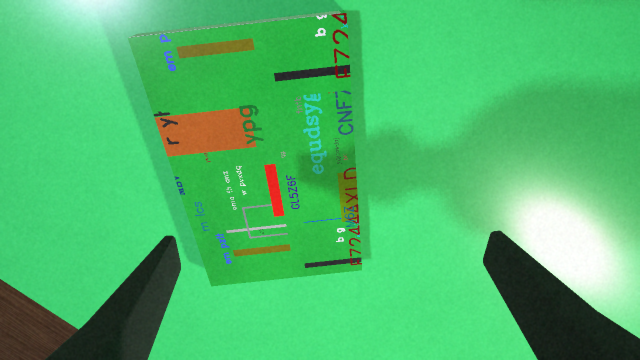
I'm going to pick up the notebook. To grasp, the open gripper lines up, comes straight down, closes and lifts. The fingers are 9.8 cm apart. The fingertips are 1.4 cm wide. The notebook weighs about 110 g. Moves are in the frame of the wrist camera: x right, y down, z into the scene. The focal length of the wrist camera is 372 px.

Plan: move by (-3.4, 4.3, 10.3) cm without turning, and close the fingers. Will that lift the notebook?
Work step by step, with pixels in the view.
Open fingertips: (186, 291) and (352, 287)
Their height above the table: 0.7 cm
Way in: clear.
Between the pads: nothing. They close 0.1 cm to the side of it.
Answer: No
